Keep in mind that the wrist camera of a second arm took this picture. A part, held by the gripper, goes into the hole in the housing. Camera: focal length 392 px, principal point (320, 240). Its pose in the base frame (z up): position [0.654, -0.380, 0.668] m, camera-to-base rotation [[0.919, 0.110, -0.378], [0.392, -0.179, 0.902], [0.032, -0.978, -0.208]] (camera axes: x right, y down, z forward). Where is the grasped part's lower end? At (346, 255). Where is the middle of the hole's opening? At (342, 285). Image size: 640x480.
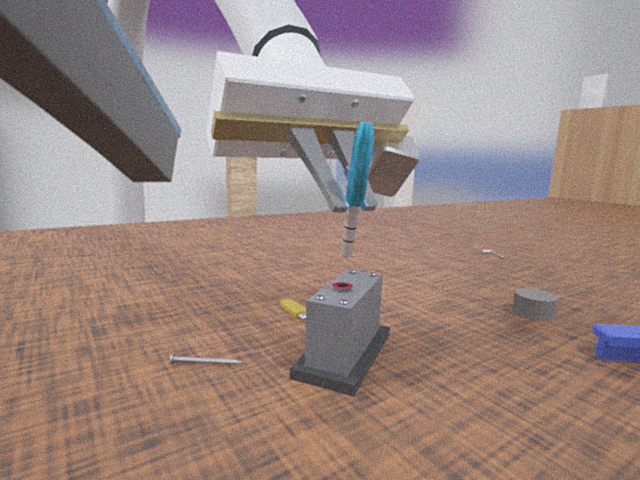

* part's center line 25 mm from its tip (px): (352, 212)
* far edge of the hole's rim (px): (342, 283)
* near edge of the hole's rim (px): (342, 287)
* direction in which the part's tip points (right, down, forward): [-0.11, 0.92, 0.38]
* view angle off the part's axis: 66.2°
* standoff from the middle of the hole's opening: 18.1 mm
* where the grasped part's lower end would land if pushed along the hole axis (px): (344, 286)
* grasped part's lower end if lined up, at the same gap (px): (343, 254)

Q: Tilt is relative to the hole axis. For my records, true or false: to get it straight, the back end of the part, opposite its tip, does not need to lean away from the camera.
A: False

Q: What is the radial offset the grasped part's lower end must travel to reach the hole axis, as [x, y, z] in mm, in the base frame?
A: [-2.0, 1.6, 0.0]

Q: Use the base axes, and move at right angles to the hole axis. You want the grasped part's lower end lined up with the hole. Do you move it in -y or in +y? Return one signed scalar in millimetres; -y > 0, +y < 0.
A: -1.6

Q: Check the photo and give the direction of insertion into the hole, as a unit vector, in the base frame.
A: [0.00, 0.00, -1.00]

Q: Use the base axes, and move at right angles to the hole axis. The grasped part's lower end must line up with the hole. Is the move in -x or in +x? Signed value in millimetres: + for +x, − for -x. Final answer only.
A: -2.0

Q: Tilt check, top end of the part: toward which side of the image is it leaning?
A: Right

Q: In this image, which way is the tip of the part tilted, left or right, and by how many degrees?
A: Left, 5.4 degrees
